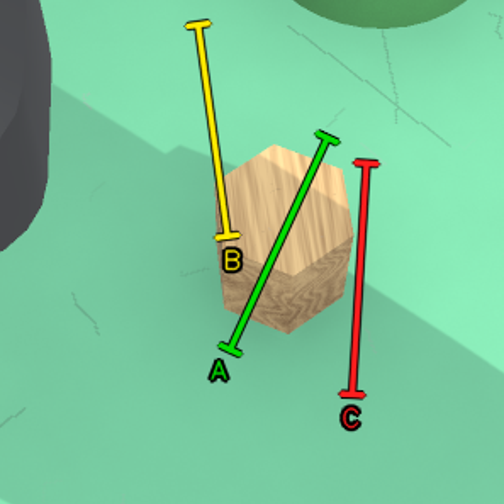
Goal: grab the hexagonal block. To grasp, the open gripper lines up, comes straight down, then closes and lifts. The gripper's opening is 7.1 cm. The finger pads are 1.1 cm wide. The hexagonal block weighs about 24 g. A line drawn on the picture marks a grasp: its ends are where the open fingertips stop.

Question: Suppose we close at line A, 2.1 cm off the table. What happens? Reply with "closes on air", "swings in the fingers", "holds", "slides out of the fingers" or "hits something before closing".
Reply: holds
